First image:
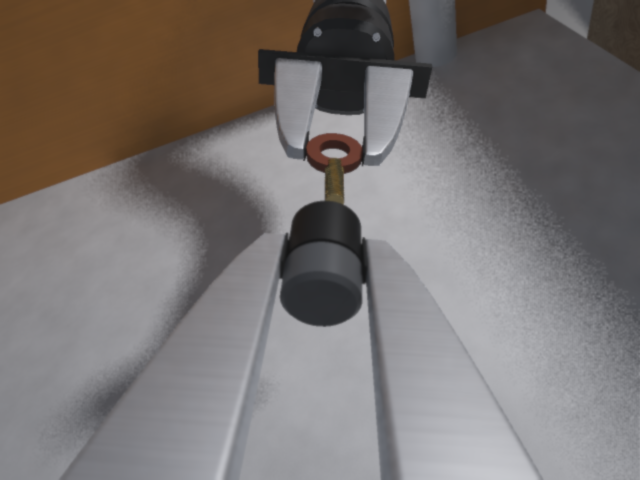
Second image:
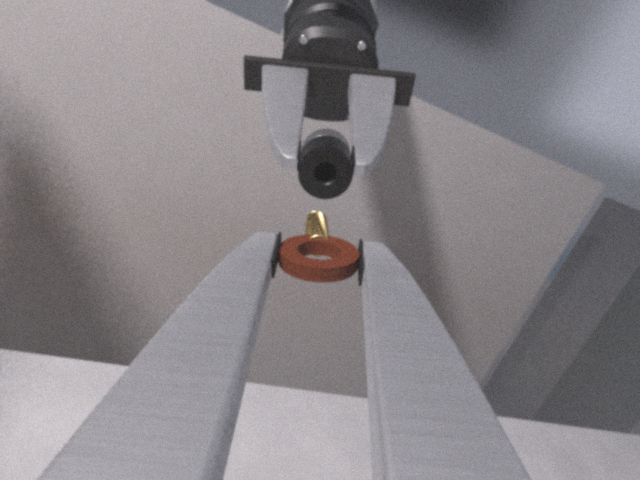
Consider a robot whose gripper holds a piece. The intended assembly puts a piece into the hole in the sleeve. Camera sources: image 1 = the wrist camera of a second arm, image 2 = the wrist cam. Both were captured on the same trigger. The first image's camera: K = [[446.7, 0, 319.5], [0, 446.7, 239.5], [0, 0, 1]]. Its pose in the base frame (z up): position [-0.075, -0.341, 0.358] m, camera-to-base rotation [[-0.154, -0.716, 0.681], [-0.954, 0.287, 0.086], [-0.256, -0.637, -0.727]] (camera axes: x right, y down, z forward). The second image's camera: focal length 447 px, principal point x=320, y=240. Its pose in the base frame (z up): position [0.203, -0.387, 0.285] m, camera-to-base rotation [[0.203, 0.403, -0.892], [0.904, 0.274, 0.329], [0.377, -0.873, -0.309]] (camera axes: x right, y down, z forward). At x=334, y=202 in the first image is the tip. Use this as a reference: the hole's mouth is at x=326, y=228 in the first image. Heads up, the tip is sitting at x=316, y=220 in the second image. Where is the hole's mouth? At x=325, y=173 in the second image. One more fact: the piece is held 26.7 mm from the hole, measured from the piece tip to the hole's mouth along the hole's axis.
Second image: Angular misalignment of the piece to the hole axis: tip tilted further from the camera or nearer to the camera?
Further
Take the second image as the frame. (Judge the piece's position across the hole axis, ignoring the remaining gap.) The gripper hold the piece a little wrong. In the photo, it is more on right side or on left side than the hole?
Left side
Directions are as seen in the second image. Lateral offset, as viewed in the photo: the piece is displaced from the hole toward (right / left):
Left
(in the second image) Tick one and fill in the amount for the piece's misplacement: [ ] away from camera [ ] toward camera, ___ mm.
Away from camera, 9.1 mm
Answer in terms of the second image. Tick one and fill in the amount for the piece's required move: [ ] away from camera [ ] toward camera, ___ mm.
Toward camera, 9.1 mm
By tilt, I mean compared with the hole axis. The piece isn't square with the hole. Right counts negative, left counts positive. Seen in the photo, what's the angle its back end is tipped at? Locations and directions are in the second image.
-2°
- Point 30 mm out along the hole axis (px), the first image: x=329, y=177
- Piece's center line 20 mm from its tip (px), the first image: x=334, y=170
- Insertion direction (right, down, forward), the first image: [-0.06, 0.67, -0.74]
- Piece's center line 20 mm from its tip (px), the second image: x=317, y=241
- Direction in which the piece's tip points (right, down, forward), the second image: [-0.03, -0.39, 0.92]
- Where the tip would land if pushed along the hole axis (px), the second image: x=317, y=193
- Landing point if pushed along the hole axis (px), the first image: x=331, y=249
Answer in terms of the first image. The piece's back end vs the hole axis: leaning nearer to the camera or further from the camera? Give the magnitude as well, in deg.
5° nearer
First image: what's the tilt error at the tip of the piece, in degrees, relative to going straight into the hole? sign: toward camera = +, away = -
-5°
